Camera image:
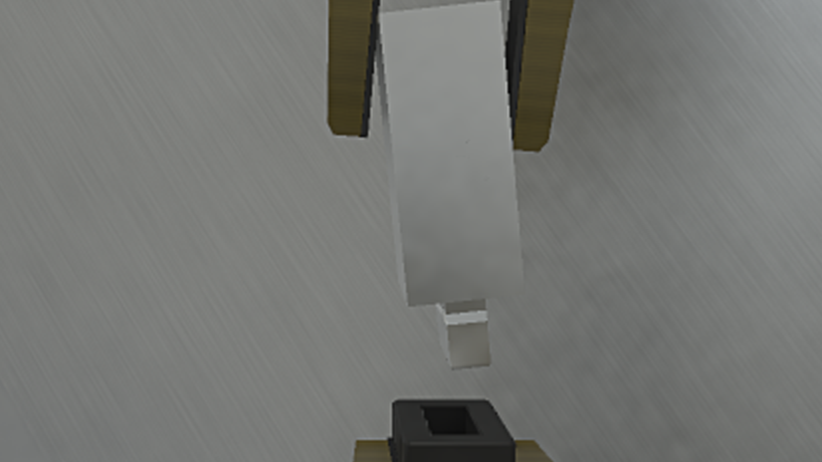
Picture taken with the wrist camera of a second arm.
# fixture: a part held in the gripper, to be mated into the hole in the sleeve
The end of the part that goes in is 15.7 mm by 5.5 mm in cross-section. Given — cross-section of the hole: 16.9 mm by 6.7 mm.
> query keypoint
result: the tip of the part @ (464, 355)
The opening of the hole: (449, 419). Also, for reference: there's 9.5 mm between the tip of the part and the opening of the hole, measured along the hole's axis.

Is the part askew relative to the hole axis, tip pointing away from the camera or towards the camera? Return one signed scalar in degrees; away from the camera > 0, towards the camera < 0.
3.4
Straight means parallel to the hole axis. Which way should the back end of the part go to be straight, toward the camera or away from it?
Away from the camera, by 3.4°.
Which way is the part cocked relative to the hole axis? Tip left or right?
Right
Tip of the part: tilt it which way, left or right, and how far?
5.8° to the left
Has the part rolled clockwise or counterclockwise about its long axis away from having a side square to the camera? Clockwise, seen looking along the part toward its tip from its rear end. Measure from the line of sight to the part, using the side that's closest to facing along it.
Counterclockwise
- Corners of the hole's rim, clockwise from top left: (421, 405), (466, 405), (481, 434), (432, 434)
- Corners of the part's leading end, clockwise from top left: (440, 345), (475, 341), (489, 365), (451, 369)
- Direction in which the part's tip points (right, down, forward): [0.11, 0.98, 0.15]
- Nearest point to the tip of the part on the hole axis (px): (450, 354)
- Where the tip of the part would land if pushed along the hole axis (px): (463, 419)
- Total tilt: 6.8 degrees
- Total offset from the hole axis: 1.9 mm
